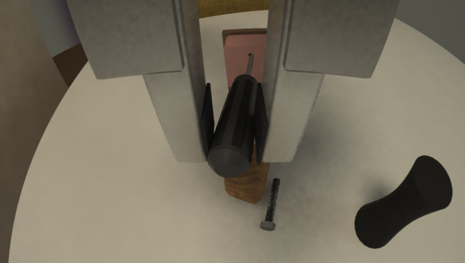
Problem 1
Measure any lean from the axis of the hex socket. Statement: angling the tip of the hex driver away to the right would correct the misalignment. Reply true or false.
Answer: false
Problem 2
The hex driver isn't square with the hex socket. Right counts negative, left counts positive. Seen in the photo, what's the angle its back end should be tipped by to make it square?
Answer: -6°
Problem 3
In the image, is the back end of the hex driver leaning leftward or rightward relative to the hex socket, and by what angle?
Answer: Leftward, 6°
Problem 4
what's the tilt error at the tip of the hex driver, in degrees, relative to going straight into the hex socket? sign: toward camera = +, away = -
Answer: -7°
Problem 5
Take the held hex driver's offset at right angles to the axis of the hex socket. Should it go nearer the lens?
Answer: No
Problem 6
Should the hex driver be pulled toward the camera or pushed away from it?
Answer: pushed
